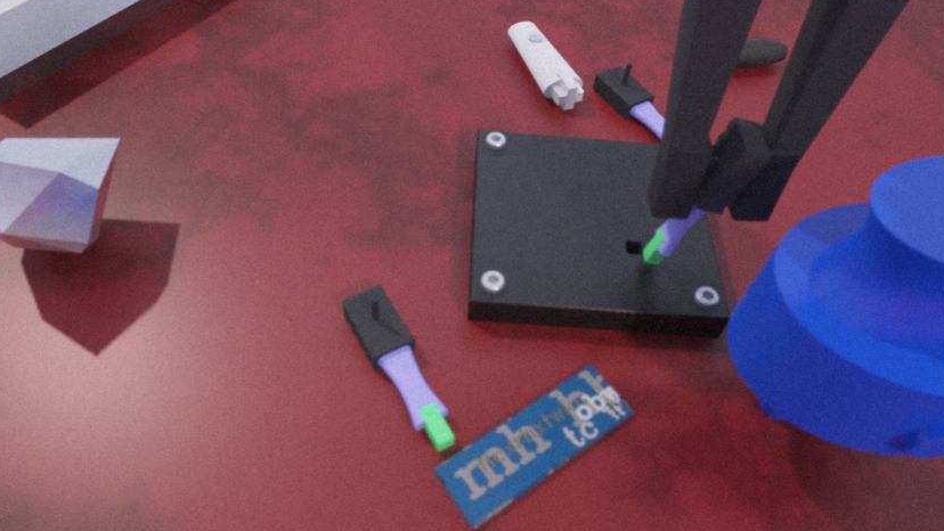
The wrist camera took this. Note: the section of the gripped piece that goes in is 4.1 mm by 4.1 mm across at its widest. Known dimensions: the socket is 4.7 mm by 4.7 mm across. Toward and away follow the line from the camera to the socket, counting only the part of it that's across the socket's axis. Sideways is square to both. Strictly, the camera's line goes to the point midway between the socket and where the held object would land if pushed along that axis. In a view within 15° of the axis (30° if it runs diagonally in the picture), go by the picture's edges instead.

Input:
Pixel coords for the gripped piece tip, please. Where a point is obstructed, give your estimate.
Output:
(650, 257)

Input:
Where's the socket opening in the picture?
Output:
(634, 247)

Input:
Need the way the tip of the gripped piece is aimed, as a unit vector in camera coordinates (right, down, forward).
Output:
[-0.27, 0.58, 0.77]

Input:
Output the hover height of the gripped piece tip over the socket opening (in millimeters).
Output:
2.6 mm

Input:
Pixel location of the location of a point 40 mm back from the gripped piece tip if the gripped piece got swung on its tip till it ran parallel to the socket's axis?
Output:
(703, 142)

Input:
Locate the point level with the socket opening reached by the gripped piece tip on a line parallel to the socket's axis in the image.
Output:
(648, 263)

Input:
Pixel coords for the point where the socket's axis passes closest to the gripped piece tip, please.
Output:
(636, 241)

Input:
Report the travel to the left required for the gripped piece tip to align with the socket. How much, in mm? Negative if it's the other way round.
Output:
+4.9

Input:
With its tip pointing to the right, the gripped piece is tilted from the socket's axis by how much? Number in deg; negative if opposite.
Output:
-11

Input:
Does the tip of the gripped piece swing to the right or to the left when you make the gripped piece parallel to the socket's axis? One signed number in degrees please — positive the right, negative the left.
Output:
+11

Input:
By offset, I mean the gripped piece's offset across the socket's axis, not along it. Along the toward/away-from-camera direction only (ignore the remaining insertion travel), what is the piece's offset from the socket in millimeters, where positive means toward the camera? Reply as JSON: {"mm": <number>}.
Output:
{"mm": 3.3}

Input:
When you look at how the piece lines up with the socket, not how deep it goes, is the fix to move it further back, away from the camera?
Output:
Yes
